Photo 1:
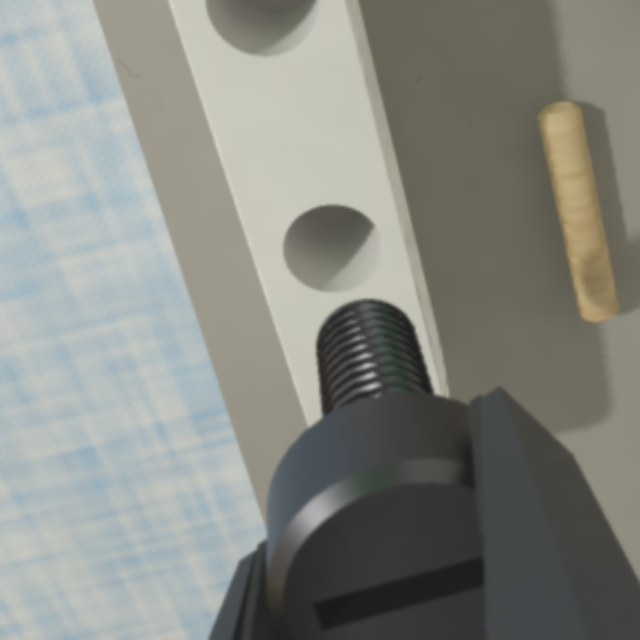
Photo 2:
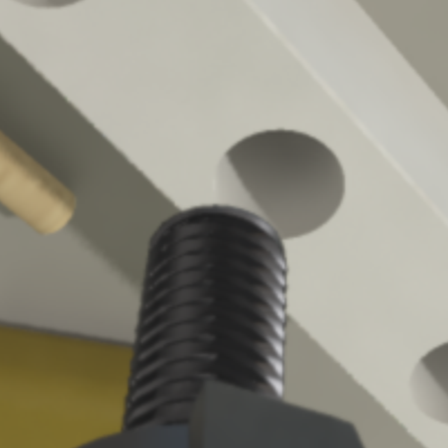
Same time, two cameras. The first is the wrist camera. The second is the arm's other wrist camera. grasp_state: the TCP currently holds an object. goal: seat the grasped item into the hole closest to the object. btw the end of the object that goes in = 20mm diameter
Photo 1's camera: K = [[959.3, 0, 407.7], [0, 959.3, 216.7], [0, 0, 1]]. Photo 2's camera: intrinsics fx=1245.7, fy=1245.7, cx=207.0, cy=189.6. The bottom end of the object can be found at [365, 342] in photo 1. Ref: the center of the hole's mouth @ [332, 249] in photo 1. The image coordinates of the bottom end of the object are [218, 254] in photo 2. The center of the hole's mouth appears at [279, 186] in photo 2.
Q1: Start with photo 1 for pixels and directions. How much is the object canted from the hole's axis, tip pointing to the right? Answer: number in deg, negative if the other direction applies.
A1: -4
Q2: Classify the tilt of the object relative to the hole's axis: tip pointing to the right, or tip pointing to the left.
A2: Left
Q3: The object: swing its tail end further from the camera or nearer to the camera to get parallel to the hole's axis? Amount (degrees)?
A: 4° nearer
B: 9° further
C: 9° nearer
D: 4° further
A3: D
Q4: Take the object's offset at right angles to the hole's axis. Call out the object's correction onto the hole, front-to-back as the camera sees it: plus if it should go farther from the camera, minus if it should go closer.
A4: -7.7 mm
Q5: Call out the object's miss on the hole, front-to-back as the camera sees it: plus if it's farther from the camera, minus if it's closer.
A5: +7.7 mm
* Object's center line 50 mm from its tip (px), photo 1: [399, 514]
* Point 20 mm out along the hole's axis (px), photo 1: [332, 298]
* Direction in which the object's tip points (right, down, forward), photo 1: [-0.14, -0.38, 0.92]
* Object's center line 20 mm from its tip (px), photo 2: [208, 358]
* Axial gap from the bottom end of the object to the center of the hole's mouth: 23.7 mm
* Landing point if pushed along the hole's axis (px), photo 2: [221, 164]
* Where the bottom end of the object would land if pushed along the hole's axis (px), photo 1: [362, 280]
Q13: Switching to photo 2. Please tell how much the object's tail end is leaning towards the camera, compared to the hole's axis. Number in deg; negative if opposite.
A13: -5
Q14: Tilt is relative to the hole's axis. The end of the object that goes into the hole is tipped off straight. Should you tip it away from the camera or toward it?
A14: away
